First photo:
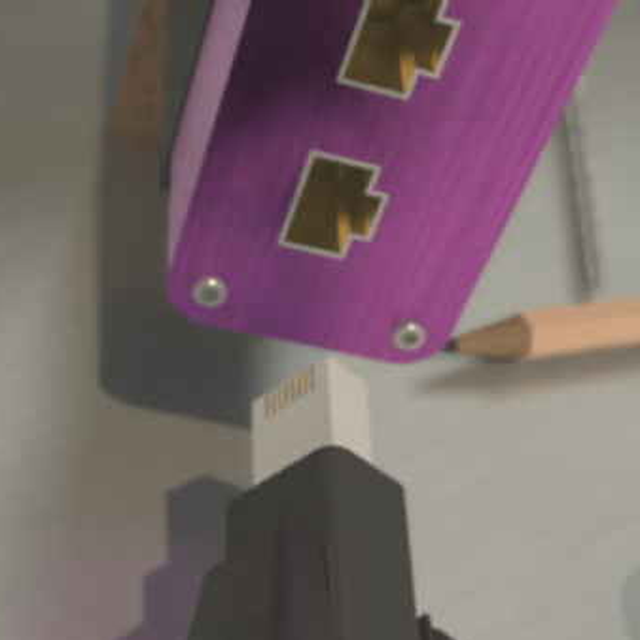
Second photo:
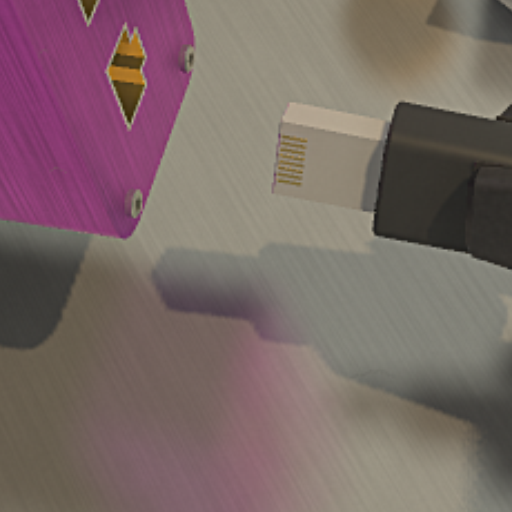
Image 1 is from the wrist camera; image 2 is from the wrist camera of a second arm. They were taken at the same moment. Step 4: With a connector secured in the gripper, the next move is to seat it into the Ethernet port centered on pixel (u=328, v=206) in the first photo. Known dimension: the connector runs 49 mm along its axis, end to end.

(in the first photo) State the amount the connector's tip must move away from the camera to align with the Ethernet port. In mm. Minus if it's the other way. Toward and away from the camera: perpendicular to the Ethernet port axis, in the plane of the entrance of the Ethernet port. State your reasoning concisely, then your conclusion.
The first photo: tip at (308, 391), Ethernet port at (328, 206)
The second photo: tip at (280, 147), Ethernet port at (126, 78)
Let g be the gap along the axis, d the offset away from the first photo's camera, and s the offset to the right in the first photo
s ≈ -3.9 mm
In the first photo it looks 20.4 mm out along the axis: 0.57 g + 0.82 d + 0.02 s = 20.4
In the second photo it looks 21.8 mm out along the axis: 0.94 g + 0.34 d + 0.08 s = 21.8
Solving: g = 19.4 mm, d = 11.5 mm
Final answer: -11.5
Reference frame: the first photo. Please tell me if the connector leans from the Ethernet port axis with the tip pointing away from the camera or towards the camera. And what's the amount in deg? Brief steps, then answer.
Tip at (308, 391)
10 mm back along its center line: (311, 460)
If it were straight, that would be at (312, 451)
The difference has a component of 9.3 px away from the camera
At about 6.5 px/mm, that's 9.3 / 6.5 = 1.4 mm
Its tail end leans asin(1.4 / 10) = 8° that way, so its tip points towards the camera
Final answer: Towards, 8°
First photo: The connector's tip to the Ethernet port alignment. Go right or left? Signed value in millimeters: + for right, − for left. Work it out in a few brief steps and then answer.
Tip at (308, 391), Ethernet port at (328, 206)
Gap along the axis ≈ 19.4 mm
Pushed straight in, it lands at (301, 286)
Its miss has a component of 32.3 px left
Scale that way ≈ 8.27 px/mm
Offset = 32.3 / 8.27 = 3.9 mm
Final answer: 3.9
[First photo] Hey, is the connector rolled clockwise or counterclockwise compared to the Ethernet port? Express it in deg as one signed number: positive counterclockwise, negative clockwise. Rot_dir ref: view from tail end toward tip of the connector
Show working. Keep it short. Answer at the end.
Across its tip, its midline runs from (271, 414) to (346, 367)
Matched to the Ethernet port, that would run from (293, 422) to (324, 358)
So it's rolled about 30° clockwise
Final answer: -30
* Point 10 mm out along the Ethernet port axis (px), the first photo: (332, 257)
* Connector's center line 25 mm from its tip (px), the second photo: (452, 181)
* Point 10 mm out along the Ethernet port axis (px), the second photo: (198, 88)
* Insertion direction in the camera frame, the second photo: [-0.99, -0.15, 0.04]
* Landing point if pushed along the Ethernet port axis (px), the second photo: (147, 127)
